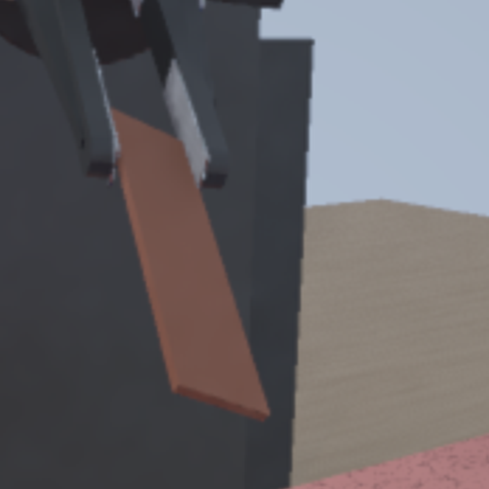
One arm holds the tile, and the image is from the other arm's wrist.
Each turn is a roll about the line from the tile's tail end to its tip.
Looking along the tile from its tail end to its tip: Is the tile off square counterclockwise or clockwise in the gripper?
counterclockwise
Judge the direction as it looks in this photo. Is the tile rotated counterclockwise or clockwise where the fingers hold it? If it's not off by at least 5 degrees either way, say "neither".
clockwise
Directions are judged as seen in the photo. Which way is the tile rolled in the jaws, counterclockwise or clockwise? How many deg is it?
20 degrees clockwise
